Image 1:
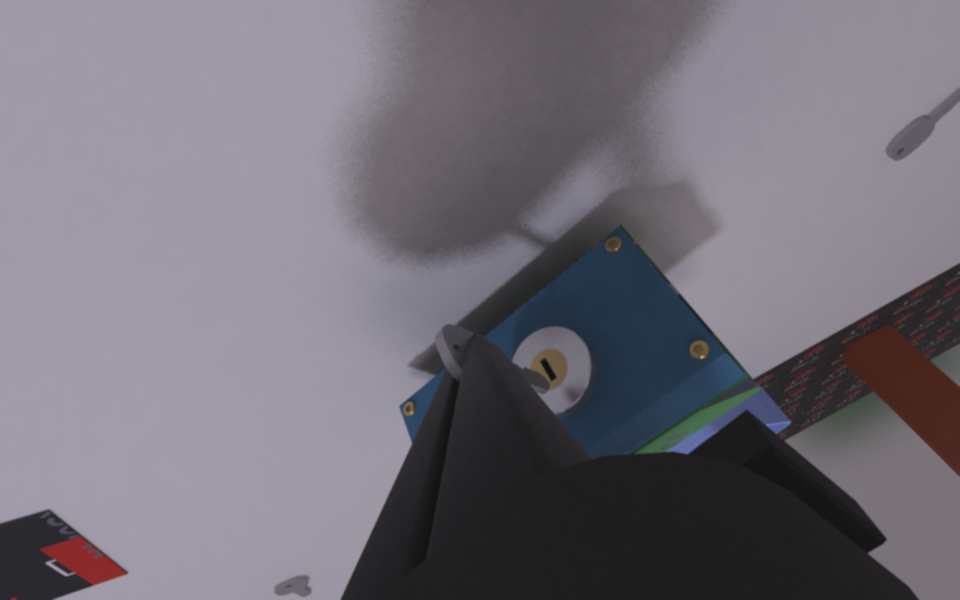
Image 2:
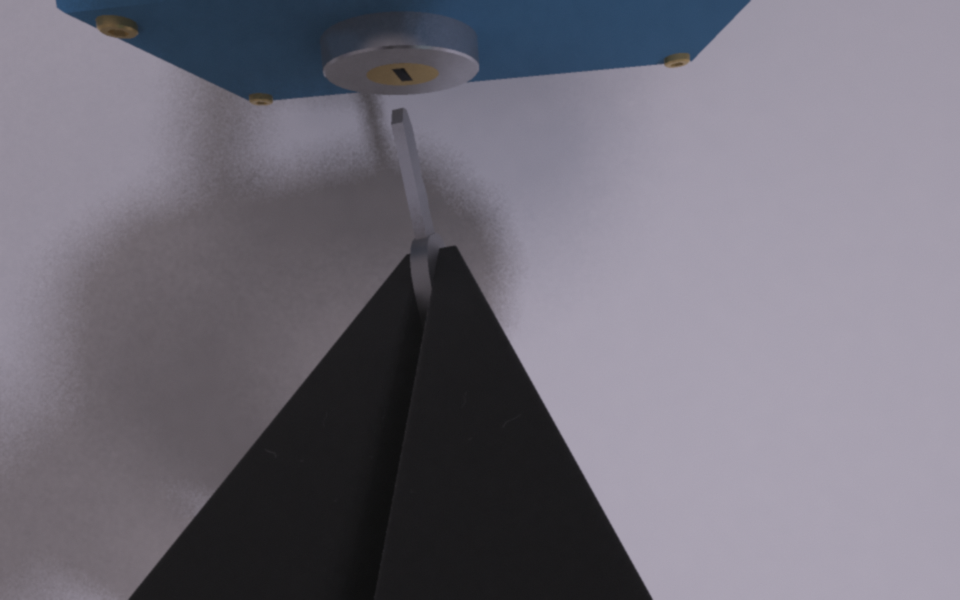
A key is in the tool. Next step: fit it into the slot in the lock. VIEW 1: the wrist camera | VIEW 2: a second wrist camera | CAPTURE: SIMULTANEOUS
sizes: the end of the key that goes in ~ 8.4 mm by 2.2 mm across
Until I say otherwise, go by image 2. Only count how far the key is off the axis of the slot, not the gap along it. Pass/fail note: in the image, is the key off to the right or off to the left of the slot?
Off to the left
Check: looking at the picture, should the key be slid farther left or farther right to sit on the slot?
Farther right
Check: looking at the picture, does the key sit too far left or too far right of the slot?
Too far left
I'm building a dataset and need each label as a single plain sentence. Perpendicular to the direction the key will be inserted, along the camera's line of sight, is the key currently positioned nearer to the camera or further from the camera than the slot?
It is positioned nearer to the camera.
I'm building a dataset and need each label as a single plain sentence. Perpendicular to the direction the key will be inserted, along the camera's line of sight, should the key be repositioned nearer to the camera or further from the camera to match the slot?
It should be repositioned further from the camera.
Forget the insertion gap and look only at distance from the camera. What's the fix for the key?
Move it away from the camera.
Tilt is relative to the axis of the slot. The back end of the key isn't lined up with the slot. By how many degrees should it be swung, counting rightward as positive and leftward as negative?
-8°
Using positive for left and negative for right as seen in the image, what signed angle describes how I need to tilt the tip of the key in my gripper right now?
-8°
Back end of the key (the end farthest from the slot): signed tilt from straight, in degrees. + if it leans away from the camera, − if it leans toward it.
2°
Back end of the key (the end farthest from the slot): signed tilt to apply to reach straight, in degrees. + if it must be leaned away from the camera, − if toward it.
-2°
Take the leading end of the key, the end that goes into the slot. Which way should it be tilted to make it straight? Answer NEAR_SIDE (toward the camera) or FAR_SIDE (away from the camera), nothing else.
FAR_SIDE
